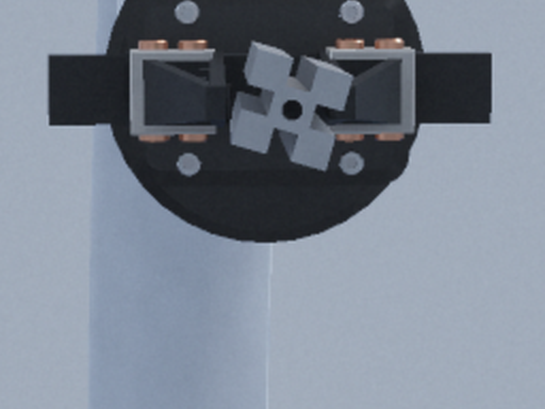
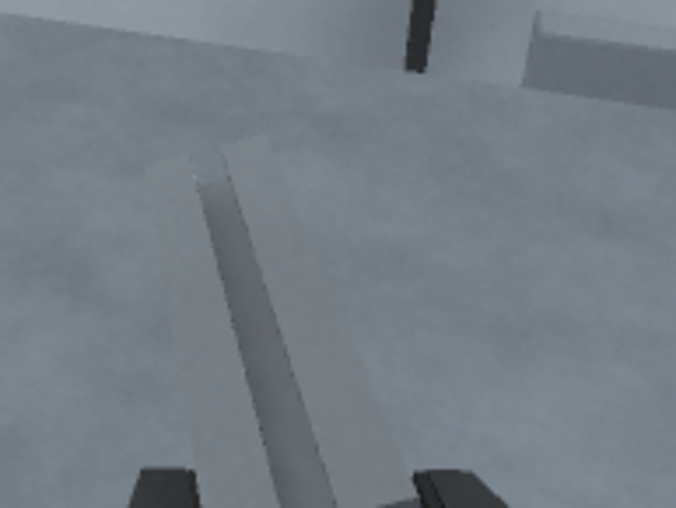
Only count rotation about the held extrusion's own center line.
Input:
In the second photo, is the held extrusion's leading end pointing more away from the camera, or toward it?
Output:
away
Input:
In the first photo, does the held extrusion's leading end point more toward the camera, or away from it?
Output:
toward
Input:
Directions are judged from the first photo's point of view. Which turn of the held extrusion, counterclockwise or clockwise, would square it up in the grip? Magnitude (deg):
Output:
counterclockwise, 16°
